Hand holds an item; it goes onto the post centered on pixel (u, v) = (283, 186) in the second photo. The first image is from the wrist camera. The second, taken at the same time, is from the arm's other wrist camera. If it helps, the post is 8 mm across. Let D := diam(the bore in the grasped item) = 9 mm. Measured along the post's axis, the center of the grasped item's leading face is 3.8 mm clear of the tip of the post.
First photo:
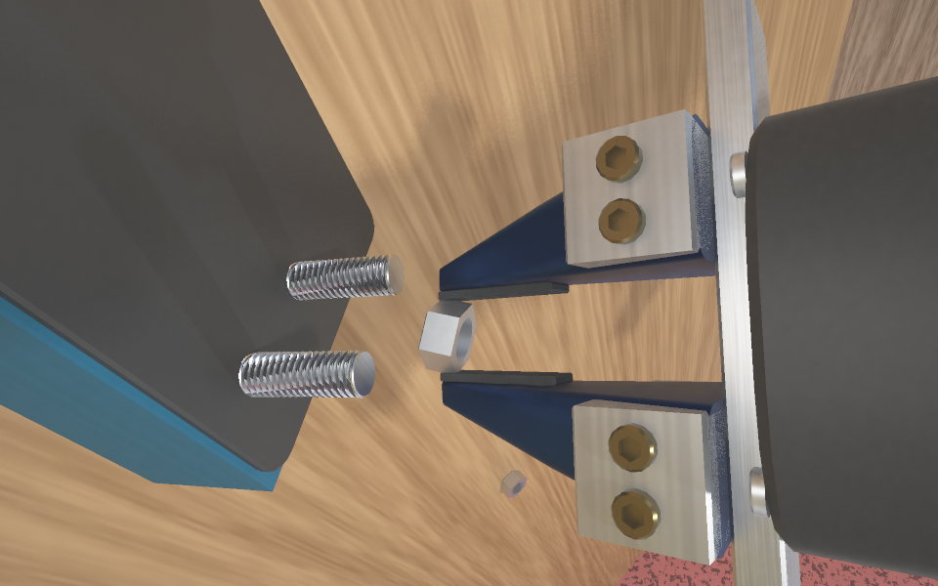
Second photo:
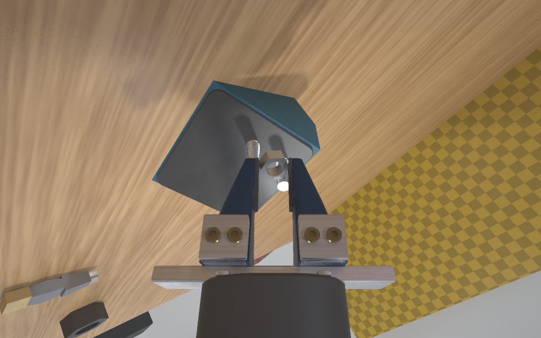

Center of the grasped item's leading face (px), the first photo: (433, 332)
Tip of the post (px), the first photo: (364, 373)
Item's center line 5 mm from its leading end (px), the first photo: (456, 337)
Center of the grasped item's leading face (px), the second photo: (272, 160)
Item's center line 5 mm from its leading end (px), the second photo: (274, 166)
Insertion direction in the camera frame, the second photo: [0.00, -0.65, 0.76]
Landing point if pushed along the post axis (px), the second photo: (272, 156)
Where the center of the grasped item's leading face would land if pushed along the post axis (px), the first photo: (415, 333)
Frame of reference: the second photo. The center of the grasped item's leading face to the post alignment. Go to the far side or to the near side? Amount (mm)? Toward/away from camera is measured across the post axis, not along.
Far side, 22 mm
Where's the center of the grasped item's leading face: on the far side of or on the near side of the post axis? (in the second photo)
Near side
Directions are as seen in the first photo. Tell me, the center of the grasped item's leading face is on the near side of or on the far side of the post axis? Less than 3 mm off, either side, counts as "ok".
Far side
